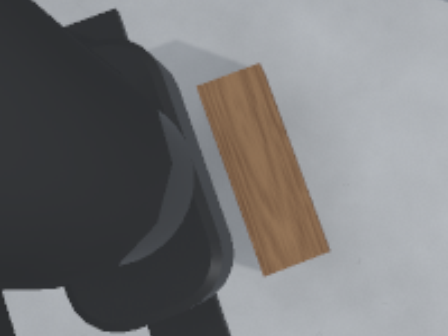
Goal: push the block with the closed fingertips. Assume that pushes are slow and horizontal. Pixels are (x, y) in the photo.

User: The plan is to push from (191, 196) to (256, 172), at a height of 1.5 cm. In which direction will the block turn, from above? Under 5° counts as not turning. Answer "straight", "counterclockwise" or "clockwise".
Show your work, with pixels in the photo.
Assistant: In the photo, it goes mostly right.
The center of mass is at (264, 169).
The push's line passes through the center of mass.
Pushing right, through the center of mass, slides it with almost no turn.
Answer: straight
